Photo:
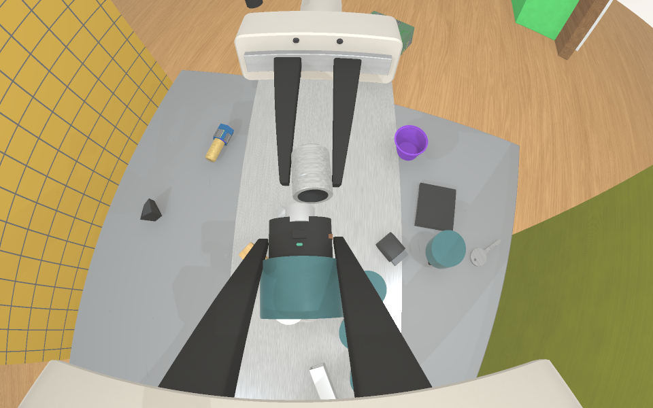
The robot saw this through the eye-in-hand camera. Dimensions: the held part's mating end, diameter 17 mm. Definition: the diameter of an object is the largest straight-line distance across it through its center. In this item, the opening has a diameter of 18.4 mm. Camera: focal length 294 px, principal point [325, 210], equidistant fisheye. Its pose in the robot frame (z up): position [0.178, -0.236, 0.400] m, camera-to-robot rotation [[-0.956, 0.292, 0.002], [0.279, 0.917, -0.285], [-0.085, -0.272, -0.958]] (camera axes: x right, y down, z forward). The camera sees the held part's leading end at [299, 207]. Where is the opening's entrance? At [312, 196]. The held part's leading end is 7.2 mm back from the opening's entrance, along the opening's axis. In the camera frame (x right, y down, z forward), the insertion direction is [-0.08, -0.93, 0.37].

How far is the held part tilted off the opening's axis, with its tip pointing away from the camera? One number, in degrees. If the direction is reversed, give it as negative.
-2
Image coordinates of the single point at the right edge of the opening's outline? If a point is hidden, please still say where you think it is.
[328, 195]
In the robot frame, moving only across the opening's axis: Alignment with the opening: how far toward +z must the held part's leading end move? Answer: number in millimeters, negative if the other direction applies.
-1.5
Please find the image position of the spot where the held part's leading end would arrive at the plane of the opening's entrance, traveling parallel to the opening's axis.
[299, 196]
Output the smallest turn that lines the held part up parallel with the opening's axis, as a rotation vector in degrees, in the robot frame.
[2, -1, 2]
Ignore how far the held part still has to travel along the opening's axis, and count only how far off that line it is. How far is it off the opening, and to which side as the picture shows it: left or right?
8.1 mm to the left
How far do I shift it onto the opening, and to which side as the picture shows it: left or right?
8.1 mm to the right
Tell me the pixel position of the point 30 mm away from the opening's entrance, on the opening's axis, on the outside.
[316, 245]
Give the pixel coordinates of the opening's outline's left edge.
[297, 197]
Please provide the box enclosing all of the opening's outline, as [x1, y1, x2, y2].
[297, 189, 328, 202]
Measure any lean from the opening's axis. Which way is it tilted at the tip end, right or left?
right
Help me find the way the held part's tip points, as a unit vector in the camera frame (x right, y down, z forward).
[-0.04, -0.94, 0.34]
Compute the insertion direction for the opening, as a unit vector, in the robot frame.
[-0.20, -0.98, -0.09]
